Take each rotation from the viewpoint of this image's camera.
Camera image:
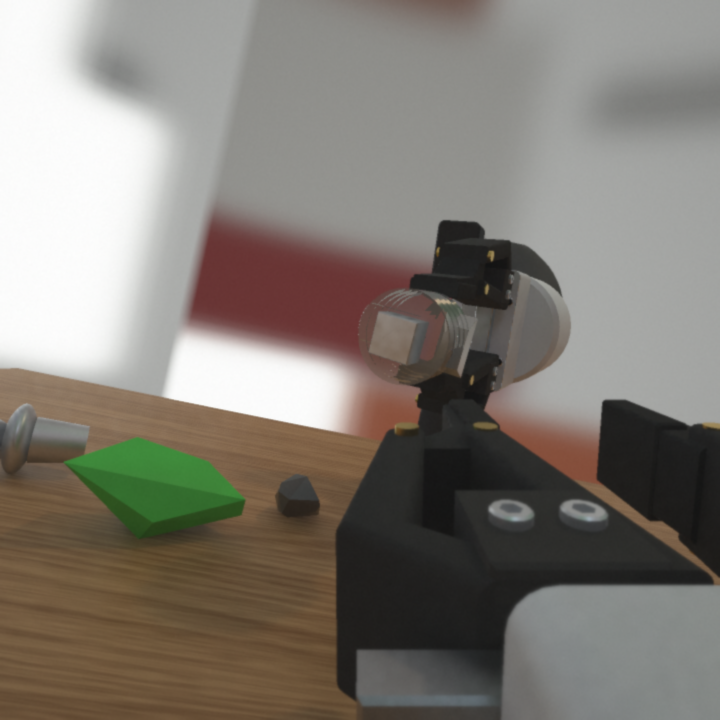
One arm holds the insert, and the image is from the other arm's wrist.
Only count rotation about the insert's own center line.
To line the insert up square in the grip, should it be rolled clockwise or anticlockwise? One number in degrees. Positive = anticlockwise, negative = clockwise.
7

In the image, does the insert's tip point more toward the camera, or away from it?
Toward
